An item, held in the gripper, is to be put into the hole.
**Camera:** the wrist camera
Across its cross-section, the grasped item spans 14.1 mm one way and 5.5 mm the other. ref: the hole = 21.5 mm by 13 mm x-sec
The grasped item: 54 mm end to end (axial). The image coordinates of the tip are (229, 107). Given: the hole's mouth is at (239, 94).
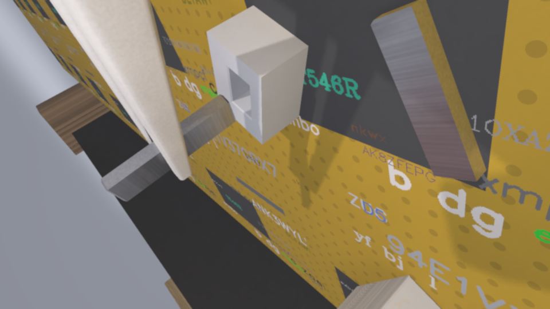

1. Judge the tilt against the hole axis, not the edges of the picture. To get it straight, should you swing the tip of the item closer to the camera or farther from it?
farther
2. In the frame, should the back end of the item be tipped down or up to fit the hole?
up
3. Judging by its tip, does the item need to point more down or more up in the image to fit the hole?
down
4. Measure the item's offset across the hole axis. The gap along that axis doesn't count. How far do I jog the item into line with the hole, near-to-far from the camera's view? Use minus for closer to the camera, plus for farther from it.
+4 mm
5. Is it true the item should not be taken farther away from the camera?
No
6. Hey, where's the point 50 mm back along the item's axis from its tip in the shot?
(121, 185)
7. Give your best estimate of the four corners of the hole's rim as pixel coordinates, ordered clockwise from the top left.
(227, 67), (248, 85), (250, 119), (231, 101)
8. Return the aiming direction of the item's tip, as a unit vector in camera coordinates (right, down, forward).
[0.77, -0.61, 0.19]
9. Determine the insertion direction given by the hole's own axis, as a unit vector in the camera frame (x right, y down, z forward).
[0.73, -0.58, 0.36]
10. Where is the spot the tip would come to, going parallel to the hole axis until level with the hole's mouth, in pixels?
(245, 96)
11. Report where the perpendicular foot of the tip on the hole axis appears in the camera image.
(223, 105)
